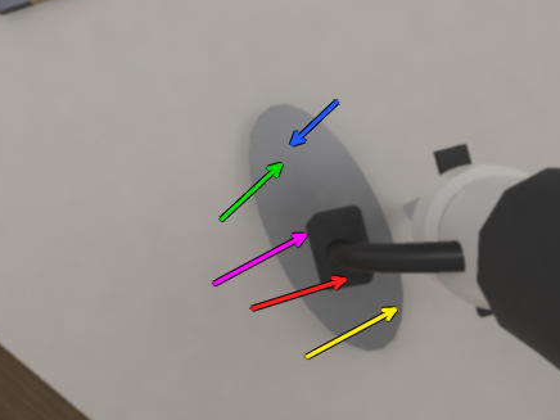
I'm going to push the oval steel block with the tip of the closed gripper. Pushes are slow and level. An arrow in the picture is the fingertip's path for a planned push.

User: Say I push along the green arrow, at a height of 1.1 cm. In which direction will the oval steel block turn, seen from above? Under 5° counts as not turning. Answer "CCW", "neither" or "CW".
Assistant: CW
